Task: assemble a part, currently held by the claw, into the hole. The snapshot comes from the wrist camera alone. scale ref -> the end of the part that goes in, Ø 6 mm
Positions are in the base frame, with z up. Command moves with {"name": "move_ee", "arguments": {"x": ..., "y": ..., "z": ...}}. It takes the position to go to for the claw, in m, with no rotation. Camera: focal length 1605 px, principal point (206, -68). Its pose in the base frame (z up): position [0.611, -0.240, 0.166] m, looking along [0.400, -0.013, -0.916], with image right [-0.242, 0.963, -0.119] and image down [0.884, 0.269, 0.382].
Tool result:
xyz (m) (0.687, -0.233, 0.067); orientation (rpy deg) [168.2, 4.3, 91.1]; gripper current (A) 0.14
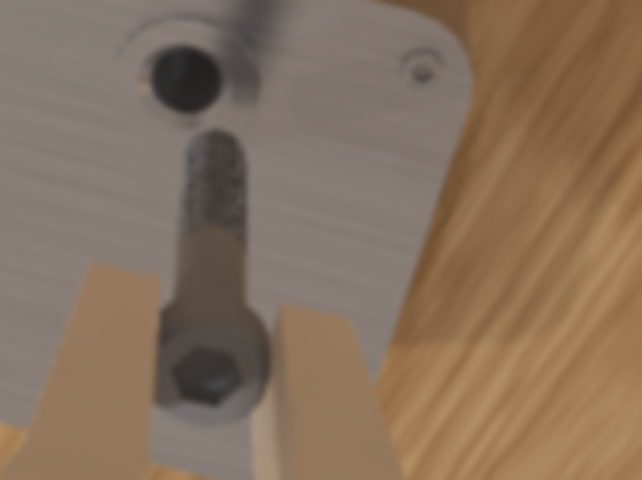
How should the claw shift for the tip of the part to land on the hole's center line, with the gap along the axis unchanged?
{"name": "move_ee", "arguments": {"x": 0.685, "y": -0.237, "z": 0.067}}
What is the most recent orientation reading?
[168.2, 4.3, 91.1]
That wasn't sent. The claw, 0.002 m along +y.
{"name": "move_ee", "arguments": {"x": 0.687, "y": -0.231, "z": 0.067}}
